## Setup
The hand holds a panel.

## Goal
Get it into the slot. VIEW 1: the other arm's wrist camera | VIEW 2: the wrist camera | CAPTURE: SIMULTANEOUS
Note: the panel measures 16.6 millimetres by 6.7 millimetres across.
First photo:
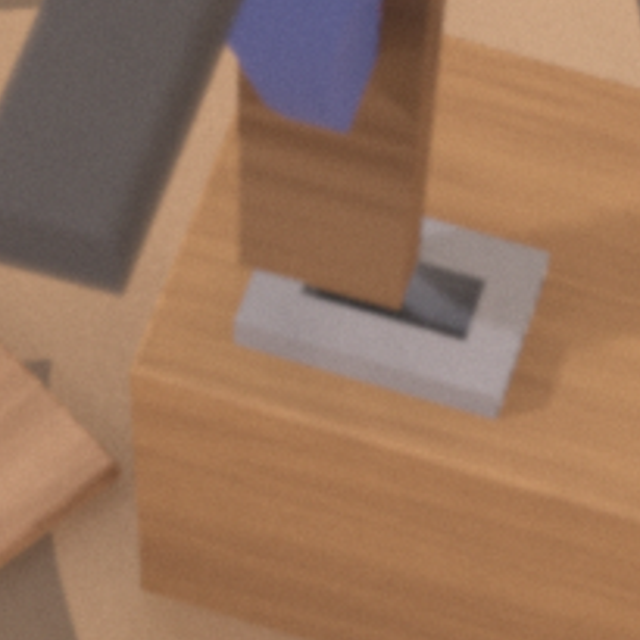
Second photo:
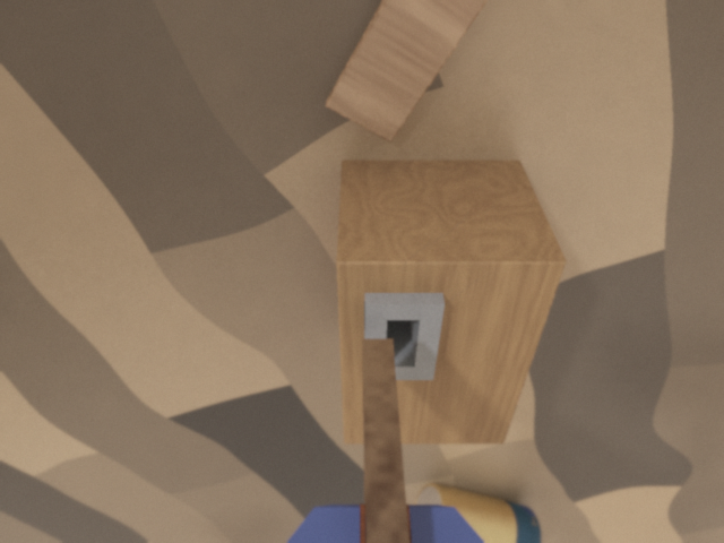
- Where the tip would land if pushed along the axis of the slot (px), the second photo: (375, 330)

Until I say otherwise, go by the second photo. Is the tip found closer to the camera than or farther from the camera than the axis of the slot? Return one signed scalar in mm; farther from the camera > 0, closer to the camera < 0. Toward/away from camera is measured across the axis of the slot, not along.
-5.9

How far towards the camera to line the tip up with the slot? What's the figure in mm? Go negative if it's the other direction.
-5.9

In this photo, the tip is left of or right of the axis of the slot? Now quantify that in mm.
6.1 mm left

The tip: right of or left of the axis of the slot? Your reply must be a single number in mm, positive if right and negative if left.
-6.1
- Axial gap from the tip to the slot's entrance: 10.2 mm
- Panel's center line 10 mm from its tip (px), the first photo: (332, 194)
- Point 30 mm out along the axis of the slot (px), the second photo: (410, 454)
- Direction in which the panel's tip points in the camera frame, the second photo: [-0.01, -0.65, 0.76]
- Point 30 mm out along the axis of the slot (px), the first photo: (417, 86)
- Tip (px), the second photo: (376, 362)
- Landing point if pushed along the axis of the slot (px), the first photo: (324, 323)
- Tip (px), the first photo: (329, 261)

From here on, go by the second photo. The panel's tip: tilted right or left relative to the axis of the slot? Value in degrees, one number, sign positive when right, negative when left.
-1
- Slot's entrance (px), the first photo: (393, 286)
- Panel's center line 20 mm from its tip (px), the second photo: (380, 440)
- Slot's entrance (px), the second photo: (401, 344)

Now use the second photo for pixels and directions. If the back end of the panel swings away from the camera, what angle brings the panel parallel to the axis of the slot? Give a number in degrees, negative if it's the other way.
+1

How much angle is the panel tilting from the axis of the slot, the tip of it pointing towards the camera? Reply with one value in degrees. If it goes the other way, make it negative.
-1
